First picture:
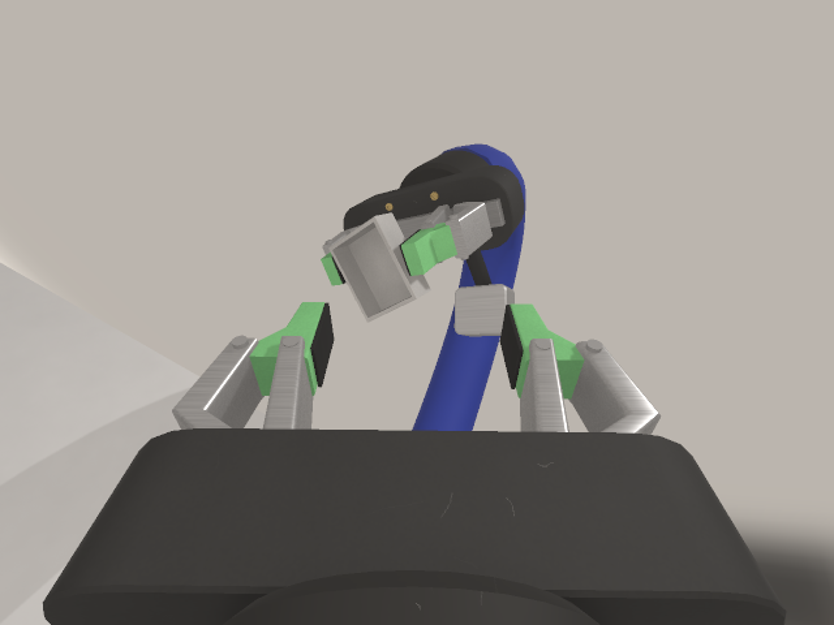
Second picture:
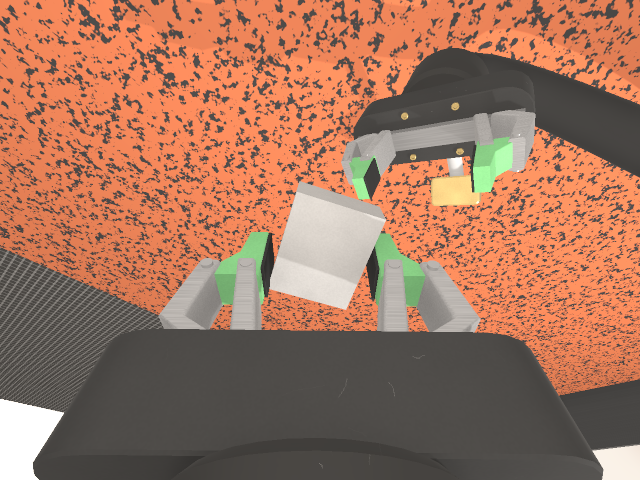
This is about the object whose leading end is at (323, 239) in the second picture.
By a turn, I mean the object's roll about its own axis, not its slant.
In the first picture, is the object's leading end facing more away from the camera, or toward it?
Toward

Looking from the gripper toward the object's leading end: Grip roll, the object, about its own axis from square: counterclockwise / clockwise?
Clockwise

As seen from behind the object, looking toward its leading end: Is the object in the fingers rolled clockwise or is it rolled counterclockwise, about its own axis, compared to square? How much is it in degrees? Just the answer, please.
18° clockwise
